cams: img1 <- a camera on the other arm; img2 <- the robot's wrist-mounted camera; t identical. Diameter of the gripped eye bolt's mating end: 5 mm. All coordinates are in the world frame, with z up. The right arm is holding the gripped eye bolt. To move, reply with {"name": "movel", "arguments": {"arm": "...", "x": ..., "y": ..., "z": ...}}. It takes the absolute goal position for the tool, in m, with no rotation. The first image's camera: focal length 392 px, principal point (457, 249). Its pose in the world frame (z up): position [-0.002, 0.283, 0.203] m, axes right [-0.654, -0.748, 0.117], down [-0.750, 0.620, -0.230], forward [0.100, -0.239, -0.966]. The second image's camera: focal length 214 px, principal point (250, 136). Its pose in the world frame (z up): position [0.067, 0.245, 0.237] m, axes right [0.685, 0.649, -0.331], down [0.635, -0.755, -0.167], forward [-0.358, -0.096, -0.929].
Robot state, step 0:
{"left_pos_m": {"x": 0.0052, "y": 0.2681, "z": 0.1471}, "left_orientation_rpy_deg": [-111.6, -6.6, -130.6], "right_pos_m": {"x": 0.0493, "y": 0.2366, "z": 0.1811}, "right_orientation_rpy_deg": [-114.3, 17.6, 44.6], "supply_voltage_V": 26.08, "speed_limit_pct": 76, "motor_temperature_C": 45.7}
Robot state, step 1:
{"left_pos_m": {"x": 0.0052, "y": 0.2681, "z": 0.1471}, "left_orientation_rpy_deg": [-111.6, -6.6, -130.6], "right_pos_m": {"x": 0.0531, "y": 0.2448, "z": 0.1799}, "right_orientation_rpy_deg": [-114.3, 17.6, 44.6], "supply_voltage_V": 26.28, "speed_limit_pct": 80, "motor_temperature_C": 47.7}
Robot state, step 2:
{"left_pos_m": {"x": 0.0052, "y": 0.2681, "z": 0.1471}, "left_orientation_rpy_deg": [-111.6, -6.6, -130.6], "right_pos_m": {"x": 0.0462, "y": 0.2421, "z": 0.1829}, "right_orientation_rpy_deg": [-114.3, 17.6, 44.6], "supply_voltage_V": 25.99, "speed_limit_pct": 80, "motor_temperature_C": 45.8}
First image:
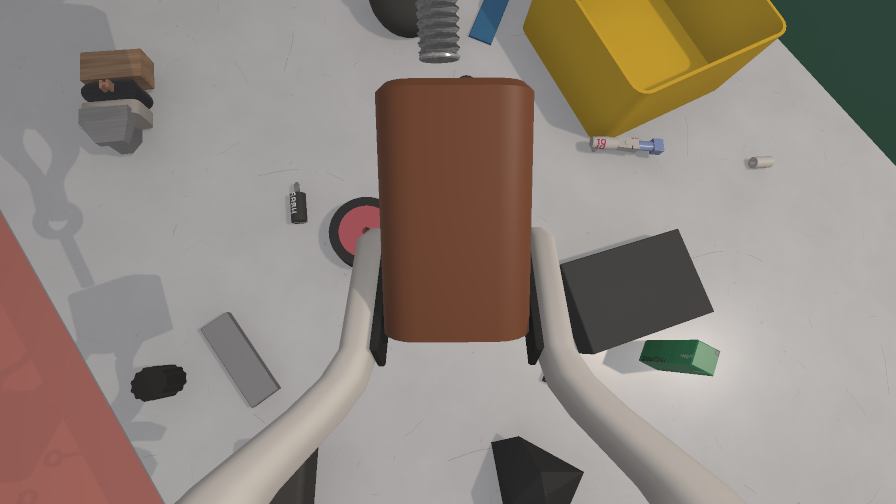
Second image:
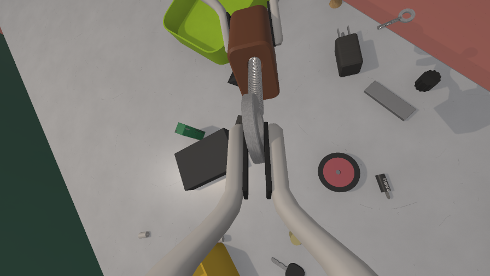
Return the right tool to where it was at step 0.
{"name": "movel", "arguments": {"arm": "right", "x": 0.0493, "y": 0.2366, "z": 0.1811}}
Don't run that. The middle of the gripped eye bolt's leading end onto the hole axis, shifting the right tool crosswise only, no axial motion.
{"name": "movel", "arguments": {"arm": "right", "x": 0.0466, "y": 0.2404, "z": 0.1797}}
